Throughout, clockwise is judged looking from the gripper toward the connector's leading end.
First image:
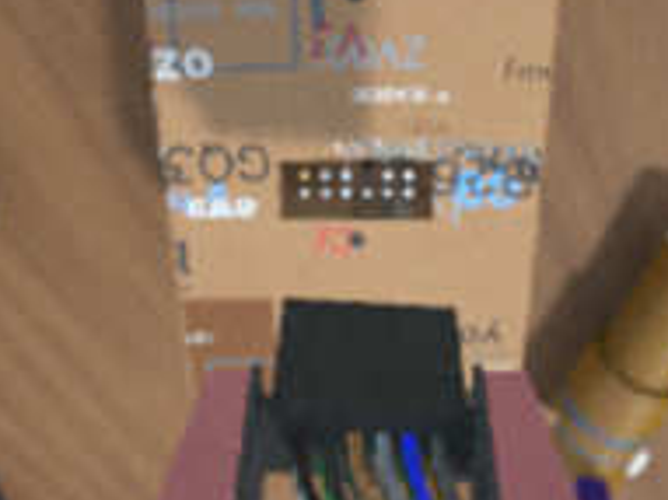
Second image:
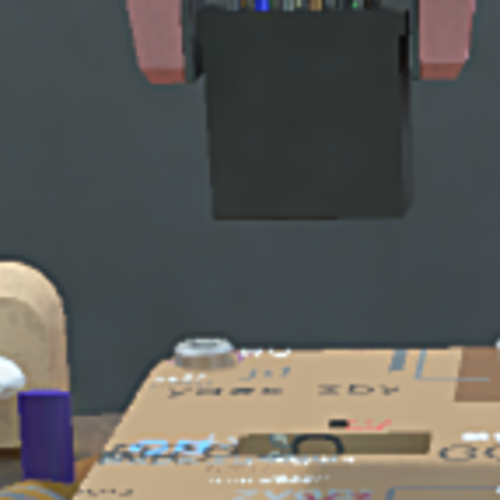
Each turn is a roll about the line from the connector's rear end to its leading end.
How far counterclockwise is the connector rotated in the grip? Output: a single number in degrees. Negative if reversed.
-4
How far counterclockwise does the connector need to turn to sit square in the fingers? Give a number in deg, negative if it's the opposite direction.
4
